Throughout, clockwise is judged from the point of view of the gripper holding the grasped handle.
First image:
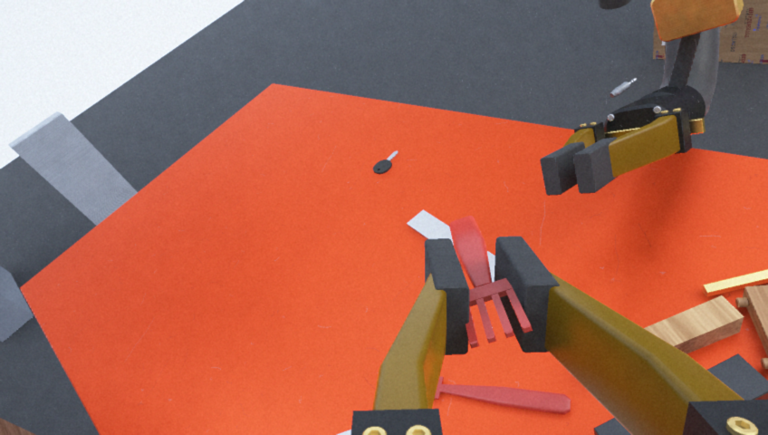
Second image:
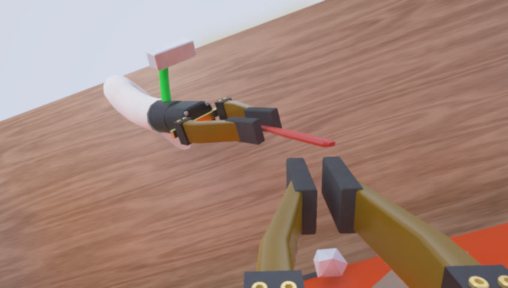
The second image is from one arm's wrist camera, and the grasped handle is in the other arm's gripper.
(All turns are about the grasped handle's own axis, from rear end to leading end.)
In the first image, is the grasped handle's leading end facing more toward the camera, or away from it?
away
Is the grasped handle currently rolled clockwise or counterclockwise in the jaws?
counterclockwise
